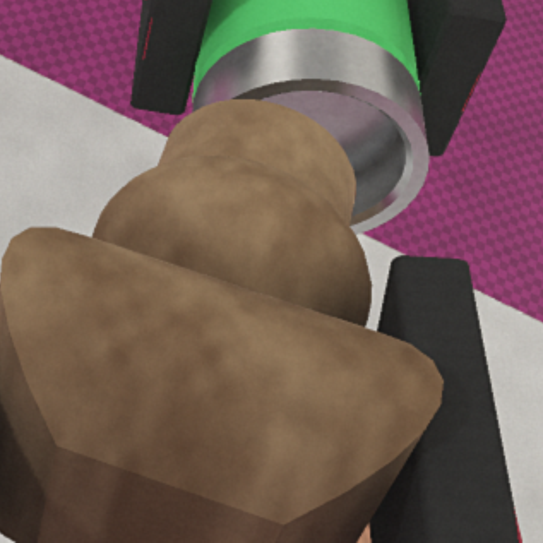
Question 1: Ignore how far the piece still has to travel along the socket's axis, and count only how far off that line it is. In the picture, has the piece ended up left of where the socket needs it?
Yes
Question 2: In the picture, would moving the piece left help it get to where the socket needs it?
No
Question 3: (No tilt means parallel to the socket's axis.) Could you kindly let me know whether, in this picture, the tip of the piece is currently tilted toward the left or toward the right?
The tip is tilted toward the right.
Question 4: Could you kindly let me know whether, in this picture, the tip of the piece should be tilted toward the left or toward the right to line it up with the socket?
The tip should be tilted toward the left.
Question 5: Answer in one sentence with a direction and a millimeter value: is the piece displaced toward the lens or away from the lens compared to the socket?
It is displaced 3.6 mm toward the lens.
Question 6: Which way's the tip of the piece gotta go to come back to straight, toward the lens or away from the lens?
Toward
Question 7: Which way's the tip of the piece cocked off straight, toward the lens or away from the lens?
Away
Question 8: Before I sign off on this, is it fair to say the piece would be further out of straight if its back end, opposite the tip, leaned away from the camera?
No
